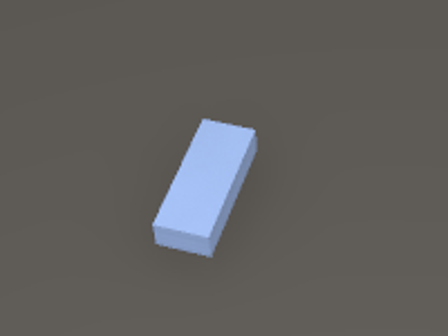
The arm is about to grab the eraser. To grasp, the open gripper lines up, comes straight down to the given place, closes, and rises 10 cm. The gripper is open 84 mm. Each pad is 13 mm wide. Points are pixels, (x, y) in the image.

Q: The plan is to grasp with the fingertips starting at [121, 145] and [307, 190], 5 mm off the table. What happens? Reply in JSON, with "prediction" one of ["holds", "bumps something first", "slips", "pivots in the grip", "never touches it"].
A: {"prediction": "holds"}
